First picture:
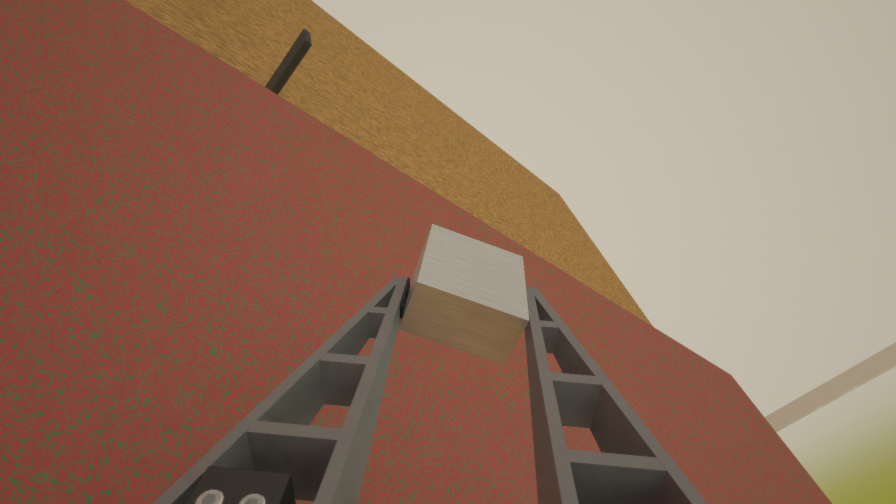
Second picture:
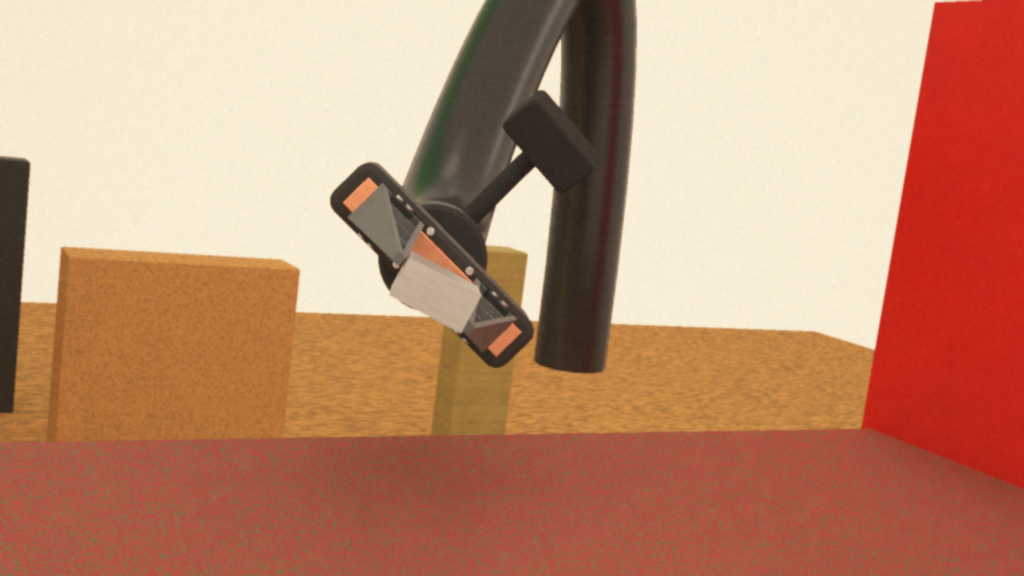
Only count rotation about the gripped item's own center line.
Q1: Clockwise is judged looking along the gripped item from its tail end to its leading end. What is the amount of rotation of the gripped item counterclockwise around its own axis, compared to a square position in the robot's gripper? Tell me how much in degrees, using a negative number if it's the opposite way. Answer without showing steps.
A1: -17.1
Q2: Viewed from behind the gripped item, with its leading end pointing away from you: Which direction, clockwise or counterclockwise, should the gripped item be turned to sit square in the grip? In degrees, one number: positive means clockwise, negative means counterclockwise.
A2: -17.1
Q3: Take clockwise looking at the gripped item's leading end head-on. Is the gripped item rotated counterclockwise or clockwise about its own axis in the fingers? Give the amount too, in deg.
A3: counterclockwise, 17.1°
